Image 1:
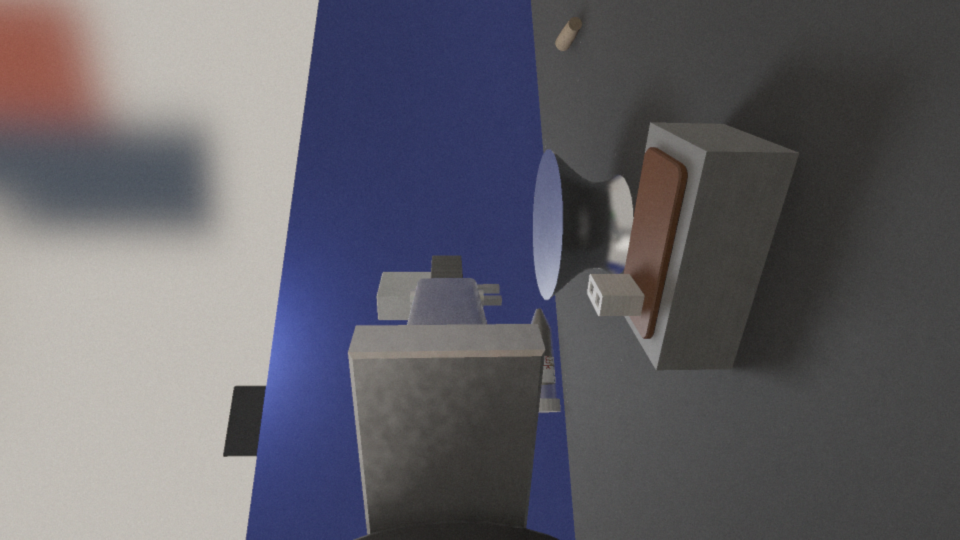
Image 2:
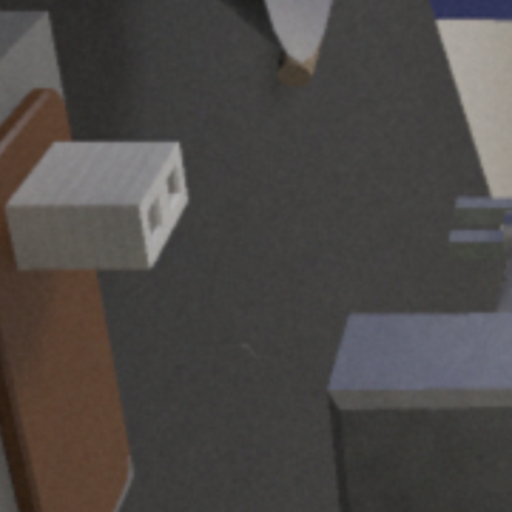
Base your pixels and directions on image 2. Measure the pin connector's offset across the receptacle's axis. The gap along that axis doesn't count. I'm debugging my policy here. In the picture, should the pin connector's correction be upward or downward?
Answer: Upward

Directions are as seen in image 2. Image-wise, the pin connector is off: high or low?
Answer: Low

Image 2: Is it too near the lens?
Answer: Yes

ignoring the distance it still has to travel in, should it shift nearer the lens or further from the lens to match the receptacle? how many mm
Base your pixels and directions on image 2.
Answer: further from the lens, 1.7 mm
